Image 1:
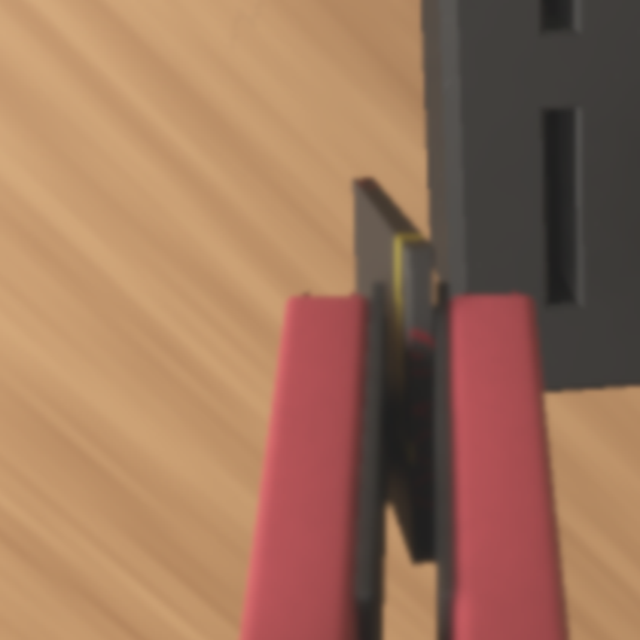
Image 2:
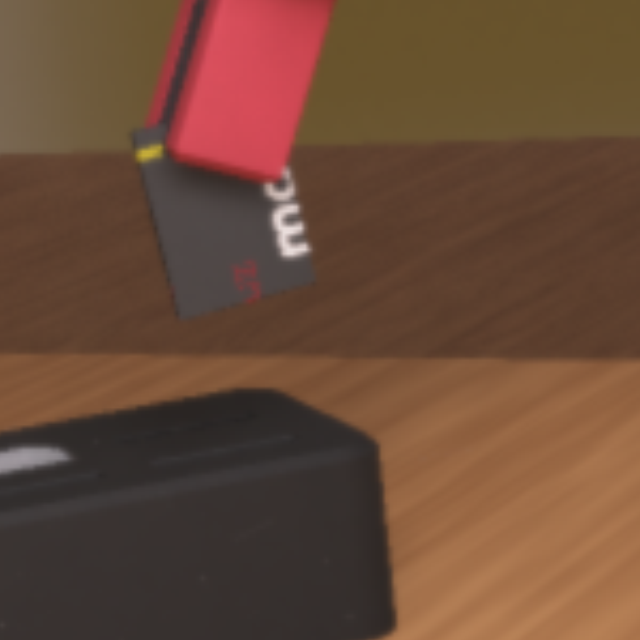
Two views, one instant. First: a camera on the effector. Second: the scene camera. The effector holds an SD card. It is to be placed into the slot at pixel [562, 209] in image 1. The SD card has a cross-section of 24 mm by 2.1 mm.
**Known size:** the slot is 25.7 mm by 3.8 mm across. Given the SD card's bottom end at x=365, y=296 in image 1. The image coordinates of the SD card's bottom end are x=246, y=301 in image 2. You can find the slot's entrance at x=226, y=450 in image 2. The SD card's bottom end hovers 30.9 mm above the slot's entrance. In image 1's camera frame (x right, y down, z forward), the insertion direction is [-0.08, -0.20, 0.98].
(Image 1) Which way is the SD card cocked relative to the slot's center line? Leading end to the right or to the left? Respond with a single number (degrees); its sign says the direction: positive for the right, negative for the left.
-8
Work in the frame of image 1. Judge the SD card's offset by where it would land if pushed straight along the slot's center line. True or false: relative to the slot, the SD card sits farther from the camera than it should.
False
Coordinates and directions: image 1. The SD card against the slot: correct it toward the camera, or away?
away
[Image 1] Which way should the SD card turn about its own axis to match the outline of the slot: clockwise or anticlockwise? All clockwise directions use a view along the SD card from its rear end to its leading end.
Anticlockwise
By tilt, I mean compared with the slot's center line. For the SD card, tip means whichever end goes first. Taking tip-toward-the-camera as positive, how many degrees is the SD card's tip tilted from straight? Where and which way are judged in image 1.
-4 degrees
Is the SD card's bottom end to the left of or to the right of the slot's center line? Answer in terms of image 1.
Left
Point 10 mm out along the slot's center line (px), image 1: x=579, y=235
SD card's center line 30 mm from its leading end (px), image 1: x=418, y=399
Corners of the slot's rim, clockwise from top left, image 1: x=545, y=111, x=576, y=110, x=578, y=304, x=549, y=306
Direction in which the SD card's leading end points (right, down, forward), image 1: [-0.18, -0.09, 0.98]
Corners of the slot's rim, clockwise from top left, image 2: x=152, y=461, x=290, y=435, x=298, y=439, x=160, y=465
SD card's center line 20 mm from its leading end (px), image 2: x=217, y=184
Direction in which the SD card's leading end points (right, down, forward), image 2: [0.25, 0.96, 0.11]
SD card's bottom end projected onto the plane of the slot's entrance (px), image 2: x=266, y=482
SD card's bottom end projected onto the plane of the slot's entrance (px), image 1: x=357, y=204
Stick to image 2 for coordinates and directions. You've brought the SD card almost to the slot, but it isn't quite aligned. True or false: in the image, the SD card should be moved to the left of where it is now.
True
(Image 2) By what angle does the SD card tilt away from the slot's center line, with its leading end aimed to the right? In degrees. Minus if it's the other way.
8
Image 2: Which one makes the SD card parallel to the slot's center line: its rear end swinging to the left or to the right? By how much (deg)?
Right, 8 deg
